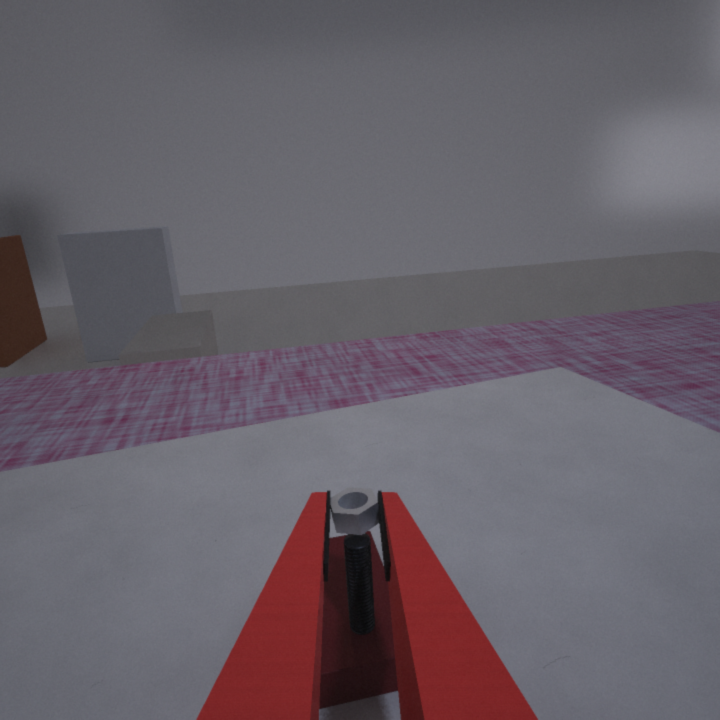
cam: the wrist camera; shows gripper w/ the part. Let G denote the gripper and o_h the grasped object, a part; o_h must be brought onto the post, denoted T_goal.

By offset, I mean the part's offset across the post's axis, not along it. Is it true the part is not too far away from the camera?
No
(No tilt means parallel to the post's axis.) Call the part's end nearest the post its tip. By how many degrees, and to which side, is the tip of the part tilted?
4.6° to the right
